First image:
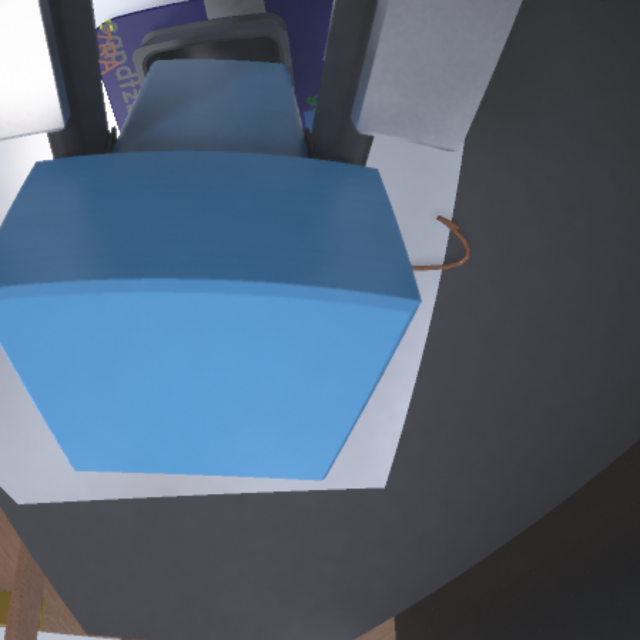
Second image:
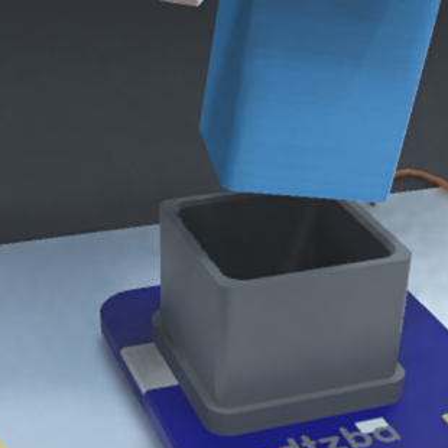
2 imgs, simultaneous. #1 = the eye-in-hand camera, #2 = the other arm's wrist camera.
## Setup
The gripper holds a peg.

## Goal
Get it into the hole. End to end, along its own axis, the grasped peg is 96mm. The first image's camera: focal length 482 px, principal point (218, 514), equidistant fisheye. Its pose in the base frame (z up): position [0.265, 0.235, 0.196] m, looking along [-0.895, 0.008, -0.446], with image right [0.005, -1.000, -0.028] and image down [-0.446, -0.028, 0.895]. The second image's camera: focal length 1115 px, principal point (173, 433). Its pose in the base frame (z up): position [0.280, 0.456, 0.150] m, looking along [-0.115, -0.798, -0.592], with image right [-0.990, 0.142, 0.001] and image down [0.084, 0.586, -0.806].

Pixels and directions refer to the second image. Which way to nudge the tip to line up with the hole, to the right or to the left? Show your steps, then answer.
Tip at (289, 162), hole at (280, 228)
Gap along the axis ≈ 15.3 mm
Pushed straight in, it lands at (285, 228)
Its miss has a component of 4.5 px to the right
Scale that way ≈ 4.58 px/mm
Offset = 4.5 / 4.58 = 1.0 mm
So: Left
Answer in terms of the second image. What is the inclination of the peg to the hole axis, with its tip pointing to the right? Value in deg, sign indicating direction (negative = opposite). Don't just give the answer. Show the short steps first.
Tip at (289, 162)
30 mm back along its center line: (319, 16)
If it were straight, that would be at (299, 15)
The difference has a component of 20.6 px to the right
At about 5.15 px/mm, that's 20.6 / 5.15 = 4.0 mm
Its tail end leans asin(4.0 / 30) = 8° that way, so its tip points to the left
So: -8
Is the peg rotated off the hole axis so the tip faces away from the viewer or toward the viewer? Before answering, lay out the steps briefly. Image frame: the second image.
Tip at (289, 162)
30 mm back along its center line: (319, 16)
If it were straight, that would be at (299, 15)
The difference has a component of 1.2 px away from the viewer
At about 1.48 px/mm, that's 1.2 / 1.48 = 0.8 mm
Its tail end leans asin(0.8 / 30) = 2° that way, so its tip points toward the viewer
So: Toward
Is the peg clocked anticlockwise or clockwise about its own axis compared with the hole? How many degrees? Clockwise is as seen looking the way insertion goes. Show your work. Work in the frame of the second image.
Across its tip, its midline runs from (209, 155) to (368, 168)
Matched to the hole, that would run from (213, 161) to (362, 162)
So it's rolled about 11° clockwise
So: Clockwise, 11 degrees
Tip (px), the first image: (218, 115)
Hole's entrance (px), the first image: (220, 99)
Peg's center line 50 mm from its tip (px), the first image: (209, 213)
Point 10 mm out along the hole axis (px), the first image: (219, 107)
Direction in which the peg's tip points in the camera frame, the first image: [0.04, -0.95, 0.32]
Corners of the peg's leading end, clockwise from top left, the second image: (197, 124), (348, 137), (390, 203), (222, 190)
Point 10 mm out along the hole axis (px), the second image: (283, 185)
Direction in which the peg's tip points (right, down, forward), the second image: [-0.14, 0.81, 0.58]
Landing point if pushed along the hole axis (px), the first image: (219, 102)
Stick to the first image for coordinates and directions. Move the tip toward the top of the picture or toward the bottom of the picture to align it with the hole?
Up
